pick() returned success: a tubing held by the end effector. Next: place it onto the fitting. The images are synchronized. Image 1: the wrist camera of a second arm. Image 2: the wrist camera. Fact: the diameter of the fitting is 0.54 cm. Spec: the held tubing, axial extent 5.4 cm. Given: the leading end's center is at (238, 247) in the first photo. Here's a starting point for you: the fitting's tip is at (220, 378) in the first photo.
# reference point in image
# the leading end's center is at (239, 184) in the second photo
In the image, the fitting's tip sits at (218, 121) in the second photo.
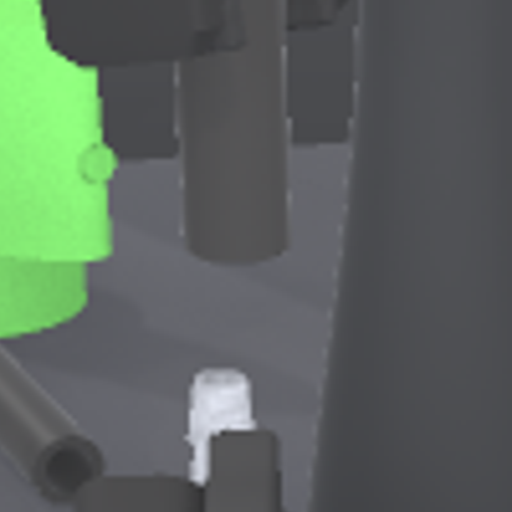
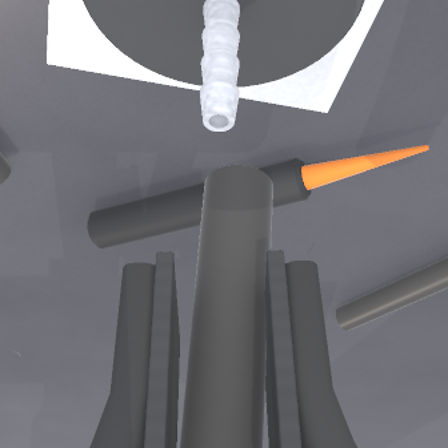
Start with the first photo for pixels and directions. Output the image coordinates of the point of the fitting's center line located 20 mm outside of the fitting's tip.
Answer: (215, 138)
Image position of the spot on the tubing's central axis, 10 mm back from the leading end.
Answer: (233, 127)
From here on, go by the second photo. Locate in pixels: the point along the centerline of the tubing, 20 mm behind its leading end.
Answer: (229, 325)
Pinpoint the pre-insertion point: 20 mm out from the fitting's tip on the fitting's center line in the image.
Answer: (215, 248)
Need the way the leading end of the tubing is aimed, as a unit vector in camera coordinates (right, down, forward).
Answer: [0.05, -0.87, 0.49]
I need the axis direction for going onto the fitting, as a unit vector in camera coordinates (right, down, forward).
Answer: [0.00, -0.87, 0.50]
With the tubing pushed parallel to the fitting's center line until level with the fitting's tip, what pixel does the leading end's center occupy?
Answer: (239, 121)
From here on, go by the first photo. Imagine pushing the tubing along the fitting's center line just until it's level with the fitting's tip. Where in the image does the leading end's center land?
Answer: (240, 369)
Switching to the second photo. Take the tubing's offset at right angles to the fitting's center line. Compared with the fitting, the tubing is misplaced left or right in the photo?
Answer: Right
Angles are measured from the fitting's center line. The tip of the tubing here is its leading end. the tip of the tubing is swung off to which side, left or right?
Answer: right
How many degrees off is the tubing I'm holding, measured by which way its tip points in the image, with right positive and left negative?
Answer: 3°
